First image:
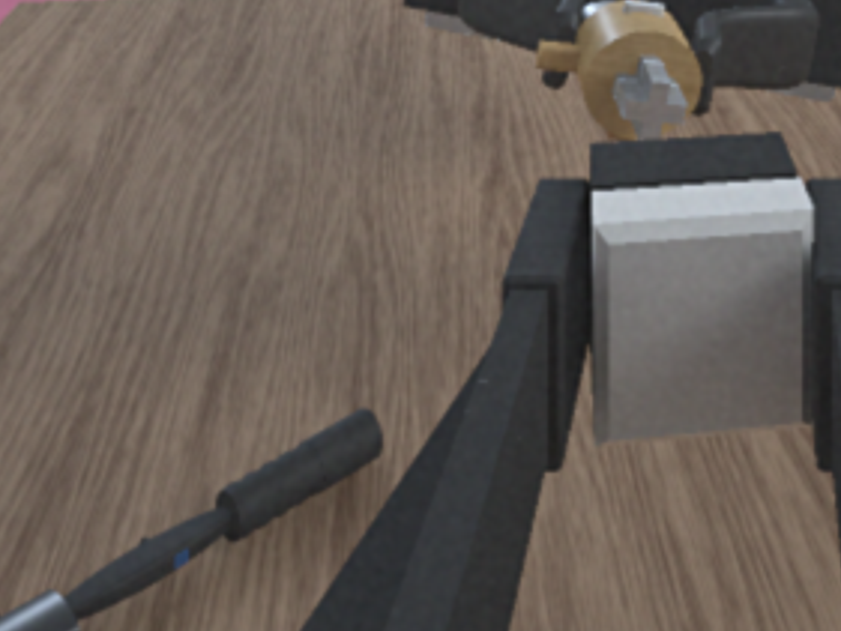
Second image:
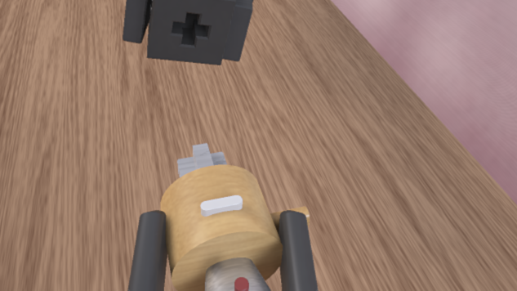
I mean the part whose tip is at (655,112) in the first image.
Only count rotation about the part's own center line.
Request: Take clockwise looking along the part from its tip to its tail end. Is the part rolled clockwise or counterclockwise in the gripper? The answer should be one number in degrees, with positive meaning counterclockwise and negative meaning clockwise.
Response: 0

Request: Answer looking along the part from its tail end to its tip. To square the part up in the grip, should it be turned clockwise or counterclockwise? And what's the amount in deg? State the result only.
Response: 0°

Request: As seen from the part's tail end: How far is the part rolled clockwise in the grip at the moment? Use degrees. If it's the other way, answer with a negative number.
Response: 0
